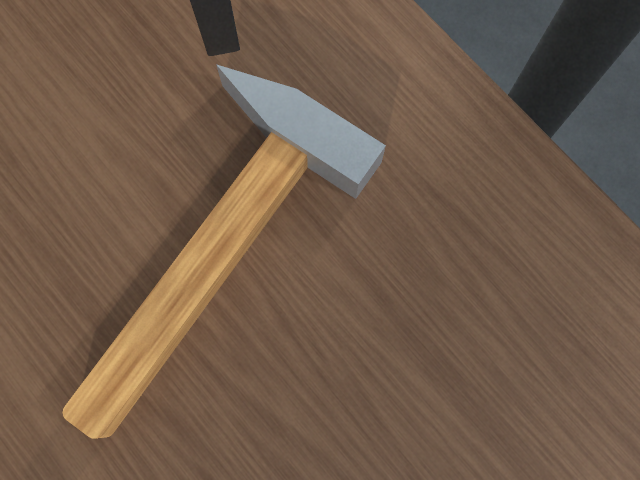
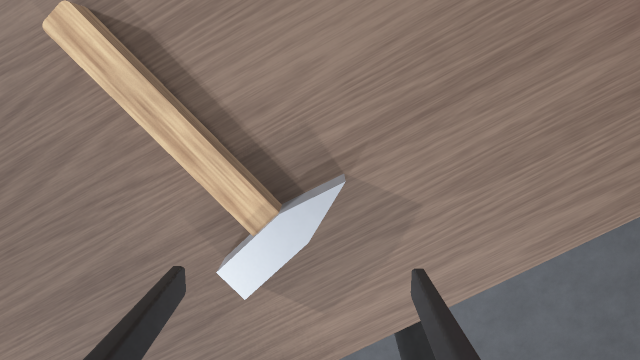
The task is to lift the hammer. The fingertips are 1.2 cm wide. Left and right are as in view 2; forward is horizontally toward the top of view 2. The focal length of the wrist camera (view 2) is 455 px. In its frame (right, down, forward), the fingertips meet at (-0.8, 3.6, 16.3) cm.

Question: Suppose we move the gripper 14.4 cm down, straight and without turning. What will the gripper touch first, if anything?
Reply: The hammer
